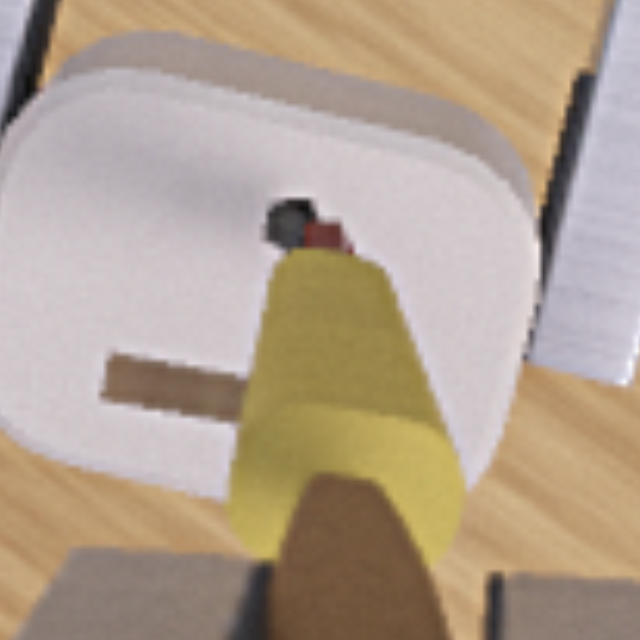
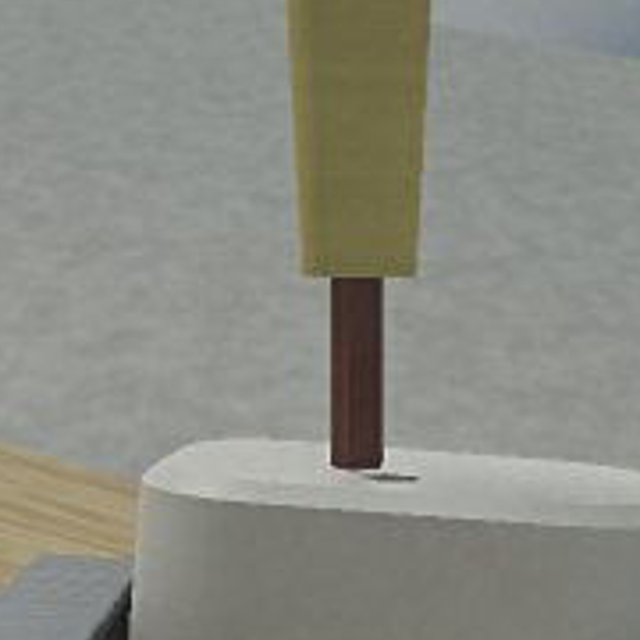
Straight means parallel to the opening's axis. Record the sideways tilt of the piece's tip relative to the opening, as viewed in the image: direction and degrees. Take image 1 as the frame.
Left, 4.4°
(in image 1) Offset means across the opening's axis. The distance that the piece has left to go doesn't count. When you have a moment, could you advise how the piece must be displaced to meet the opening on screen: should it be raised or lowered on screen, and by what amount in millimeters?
Raised, 1.0 mm
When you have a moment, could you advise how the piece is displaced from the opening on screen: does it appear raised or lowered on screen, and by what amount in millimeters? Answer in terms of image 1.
Lowered, 1.0 mm
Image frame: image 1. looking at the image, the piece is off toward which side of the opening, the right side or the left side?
the right side
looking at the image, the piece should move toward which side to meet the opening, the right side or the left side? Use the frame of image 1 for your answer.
the left side
